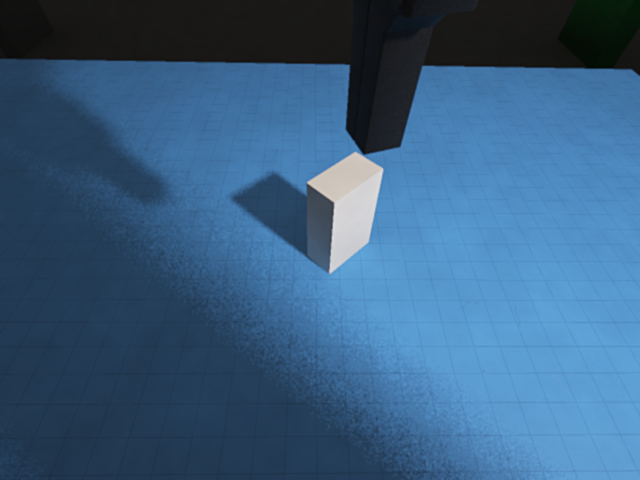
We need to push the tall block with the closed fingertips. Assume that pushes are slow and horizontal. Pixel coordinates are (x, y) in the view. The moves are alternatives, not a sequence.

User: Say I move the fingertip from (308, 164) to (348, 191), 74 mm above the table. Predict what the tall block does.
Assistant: It starts to tip over.

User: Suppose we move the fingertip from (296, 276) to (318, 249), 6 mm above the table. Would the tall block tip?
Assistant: No

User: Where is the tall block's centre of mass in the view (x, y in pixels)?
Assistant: (341, 216)

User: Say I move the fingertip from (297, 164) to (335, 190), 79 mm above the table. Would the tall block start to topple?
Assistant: Yes

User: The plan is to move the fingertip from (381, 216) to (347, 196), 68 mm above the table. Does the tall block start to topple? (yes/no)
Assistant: yes
